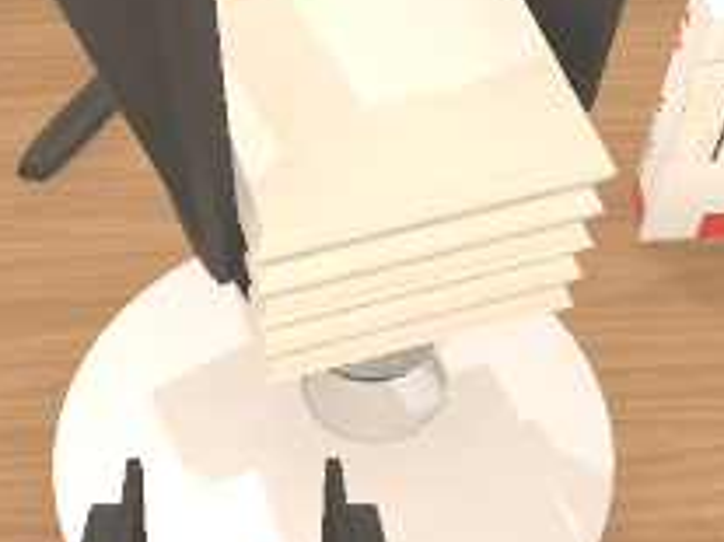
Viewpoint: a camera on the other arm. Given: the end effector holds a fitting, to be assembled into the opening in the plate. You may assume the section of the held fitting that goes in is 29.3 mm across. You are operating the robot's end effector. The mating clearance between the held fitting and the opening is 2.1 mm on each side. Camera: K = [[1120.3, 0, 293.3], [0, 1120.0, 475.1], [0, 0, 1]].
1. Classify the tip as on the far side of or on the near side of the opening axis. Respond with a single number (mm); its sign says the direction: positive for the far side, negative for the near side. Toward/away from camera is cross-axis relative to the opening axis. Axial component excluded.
-6.6
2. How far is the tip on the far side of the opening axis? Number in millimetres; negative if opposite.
-6.6
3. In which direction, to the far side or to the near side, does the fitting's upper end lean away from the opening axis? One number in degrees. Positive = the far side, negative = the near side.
-2
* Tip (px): (369, 327)
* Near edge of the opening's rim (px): (373, 438)
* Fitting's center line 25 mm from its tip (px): (374, 254)
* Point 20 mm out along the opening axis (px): (375, 329)
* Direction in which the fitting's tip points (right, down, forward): [0.03, 0.45, 0.89]
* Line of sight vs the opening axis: 34°
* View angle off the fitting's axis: 34°
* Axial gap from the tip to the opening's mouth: 29.7 mm
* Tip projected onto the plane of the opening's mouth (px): (368, 402)
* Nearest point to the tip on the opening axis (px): (375, 302)
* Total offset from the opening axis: 6.7 mm
